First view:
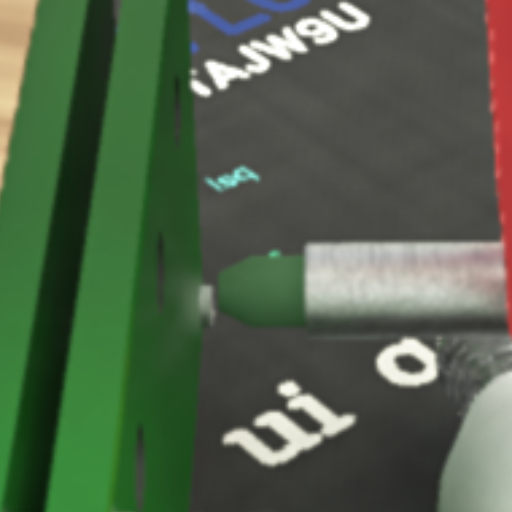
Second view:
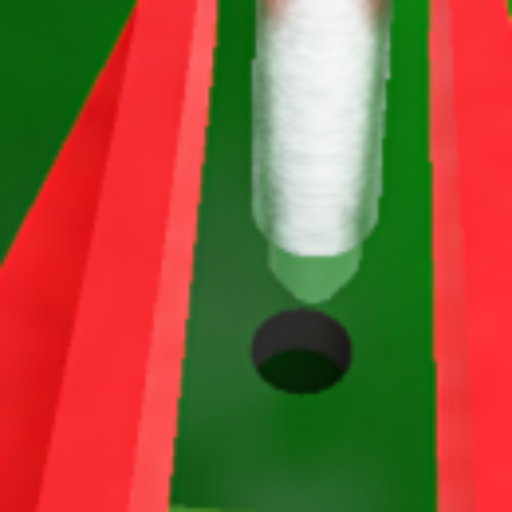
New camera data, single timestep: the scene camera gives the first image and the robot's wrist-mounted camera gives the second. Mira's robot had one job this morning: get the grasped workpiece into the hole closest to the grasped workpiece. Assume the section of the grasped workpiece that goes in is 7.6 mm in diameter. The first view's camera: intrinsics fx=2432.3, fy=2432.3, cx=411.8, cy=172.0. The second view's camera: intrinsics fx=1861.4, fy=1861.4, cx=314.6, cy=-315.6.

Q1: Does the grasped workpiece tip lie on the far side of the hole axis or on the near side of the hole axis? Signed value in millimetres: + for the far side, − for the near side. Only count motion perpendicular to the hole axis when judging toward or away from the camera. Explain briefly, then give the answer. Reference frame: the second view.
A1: The second view: tip at [312, 282], hole at [301, 350]
The first view: tip at [219, 291], hole at [160, 272]
Let g be the gap along the axis, d the offset away from the second view's camera, and s the offset to the right in the second view
s ≈ 0.7 mm
In the second view it looks 5.4 mm out along the axis: 0.61 g + 0.79 d = 5.4
In the first view it looks 6.2 mm out along the axis: 1.0 g + 0.05 d - 0.06 s = 6.2
Solving: g = 6.1 mm, d = 2.1 mm
So: 2.1
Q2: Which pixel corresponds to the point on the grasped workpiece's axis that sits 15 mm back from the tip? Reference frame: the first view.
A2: [360, 290]
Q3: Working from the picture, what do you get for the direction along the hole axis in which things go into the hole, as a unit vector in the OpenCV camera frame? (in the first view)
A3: [-1.00, 0.01, -0.02]
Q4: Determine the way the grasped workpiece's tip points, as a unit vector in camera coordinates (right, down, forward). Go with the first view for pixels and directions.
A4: [-1.00, 0.01, -0.02]
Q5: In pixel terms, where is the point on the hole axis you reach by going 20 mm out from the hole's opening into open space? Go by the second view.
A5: [307, 187]
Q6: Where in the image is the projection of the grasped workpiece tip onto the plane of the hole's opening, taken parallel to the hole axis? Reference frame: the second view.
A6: [310, 330]
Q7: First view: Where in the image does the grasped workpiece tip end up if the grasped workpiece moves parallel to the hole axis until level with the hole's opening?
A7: [161, 292]
